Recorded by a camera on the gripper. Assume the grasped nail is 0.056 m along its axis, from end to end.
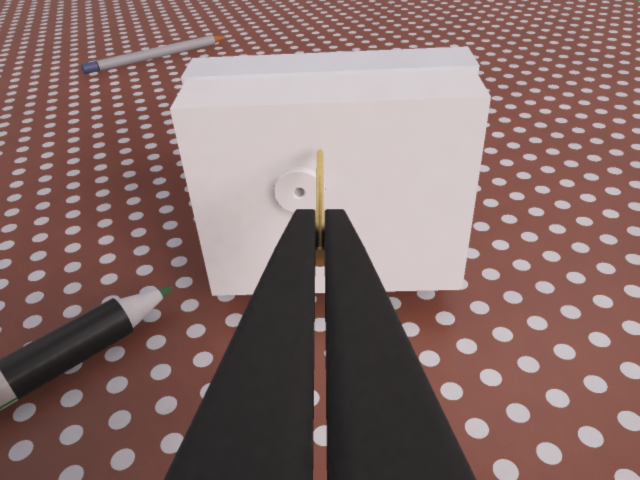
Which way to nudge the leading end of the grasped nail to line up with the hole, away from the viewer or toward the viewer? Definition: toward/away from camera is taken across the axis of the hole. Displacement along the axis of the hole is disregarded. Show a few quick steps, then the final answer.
Tip at [319, 148], hole at [299, 193]
Gap along the axis ≈ 0.2 mm
Pushed straight in, it lands at [320, 148]
Its miss has a component of 45.9 px toward the viewer
Scale that way ≈ 2.8 px/mm
Offset = 45.9 / 2.8 = 16.4 mm
Answer: away

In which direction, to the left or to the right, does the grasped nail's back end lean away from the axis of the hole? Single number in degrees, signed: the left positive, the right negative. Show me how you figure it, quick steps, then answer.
Tip at [319, 148]
50 mm back along its center line: [319, 242]
If it were straight, that would be at [316, 252]
The difference has a component of 2.6 px to the right
At about 4.4 px/mm, that's 2.6 / 4.4 = 0.6 mm
Its back end leans asin(0.6 / 50) = 1° that way, so its tip points to the left
Answer: -1

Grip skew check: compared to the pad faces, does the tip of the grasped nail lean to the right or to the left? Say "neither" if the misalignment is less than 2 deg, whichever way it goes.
neither

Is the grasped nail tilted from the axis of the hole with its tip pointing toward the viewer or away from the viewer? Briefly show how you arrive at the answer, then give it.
If it were straight, the grasped nail would be seen about 28° from end-on
It's seen about 25° from end-on
Its back end leans 28 - 25 = 3° toward the viewer, so its tip points away from the viewer
Answer: away
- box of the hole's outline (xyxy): [293, 188, 304, 197]
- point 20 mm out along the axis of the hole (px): [296, 230]
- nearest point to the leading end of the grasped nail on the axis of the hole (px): [299, 193]
